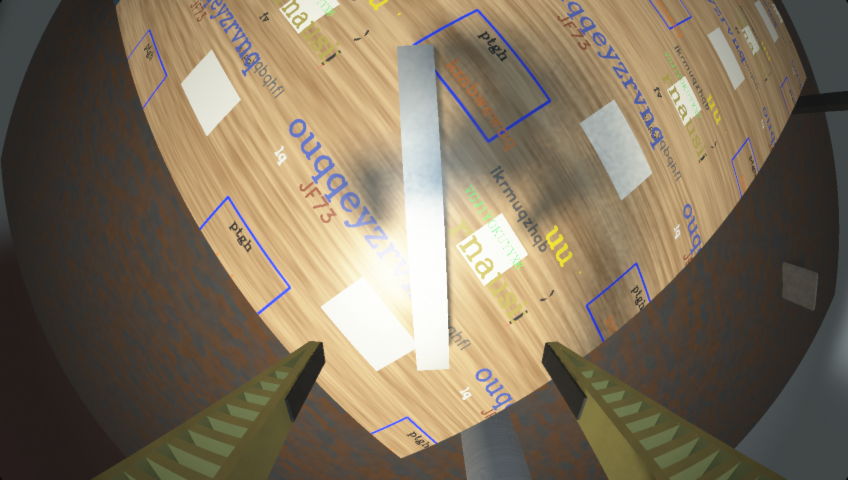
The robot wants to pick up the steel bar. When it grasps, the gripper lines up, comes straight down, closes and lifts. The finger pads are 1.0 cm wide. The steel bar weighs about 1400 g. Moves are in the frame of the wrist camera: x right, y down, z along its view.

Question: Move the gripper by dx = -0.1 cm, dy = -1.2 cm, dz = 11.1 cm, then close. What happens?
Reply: It swings in the fingers, since they grip too far from its center of mass.

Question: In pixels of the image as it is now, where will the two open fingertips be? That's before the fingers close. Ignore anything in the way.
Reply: (366, 287) and (489, 288)

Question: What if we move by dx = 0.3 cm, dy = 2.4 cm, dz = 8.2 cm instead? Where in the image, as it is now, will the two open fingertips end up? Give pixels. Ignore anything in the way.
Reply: (367, 343) and (502, 343)

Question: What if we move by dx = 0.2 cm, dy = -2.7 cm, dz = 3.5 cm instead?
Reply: (346, 280) and (526, 281)

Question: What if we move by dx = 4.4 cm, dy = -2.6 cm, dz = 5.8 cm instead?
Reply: (424, 278) and (572, 276)

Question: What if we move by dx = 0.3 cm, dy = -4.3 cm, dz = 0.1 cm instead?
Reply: (326, 255) and (553, 257)

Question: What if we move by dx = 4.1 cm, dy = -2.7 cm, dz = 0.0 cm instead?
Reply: (418, 294) and (622, 289)

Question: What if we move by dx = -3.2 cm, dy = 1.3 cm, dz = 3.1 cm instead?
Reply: (291, 350) and (463, 358)
